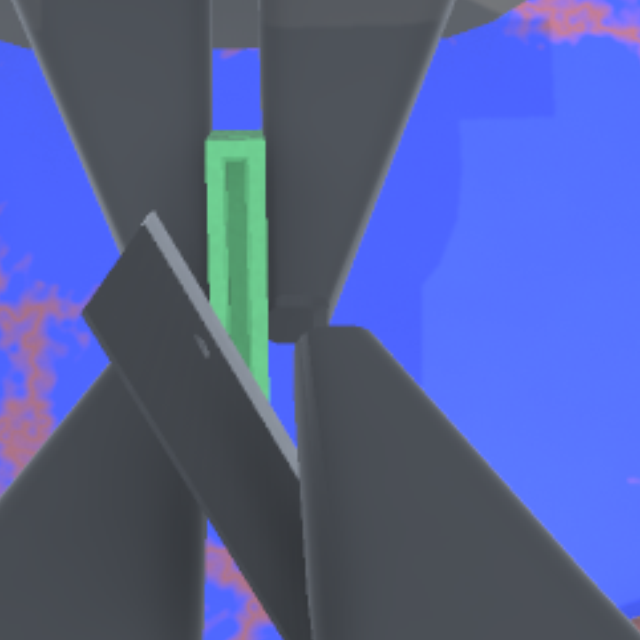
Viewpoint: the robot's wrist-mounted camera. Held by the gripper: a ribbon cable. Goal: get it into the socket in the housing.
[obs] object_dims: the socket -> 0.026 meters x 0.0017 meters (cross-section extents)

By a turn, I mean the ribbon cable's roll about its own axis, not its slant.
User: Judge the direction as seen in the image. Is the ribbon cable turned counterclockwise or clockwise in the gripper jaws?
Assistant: counterclockwise
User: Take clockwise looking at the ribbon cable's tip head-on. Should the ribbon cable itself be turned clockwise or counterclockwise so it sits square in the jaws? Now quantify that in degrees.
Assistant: 29.2° counterclockwise
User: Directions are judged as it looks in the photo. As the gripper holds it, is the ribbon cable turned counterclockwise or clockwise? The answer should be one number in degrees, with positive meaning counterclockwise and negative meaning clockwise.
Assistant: 29.2
